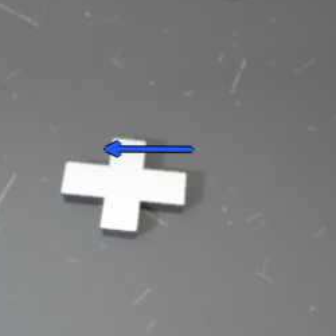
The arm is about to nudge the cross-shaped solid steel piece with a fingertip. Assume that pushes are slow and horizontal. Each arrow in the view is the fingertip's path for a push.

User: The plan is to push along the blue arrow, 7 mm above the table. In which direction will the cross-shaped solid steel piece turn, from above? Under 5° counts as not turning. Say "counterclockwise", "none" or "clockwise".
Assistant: counterclockwise
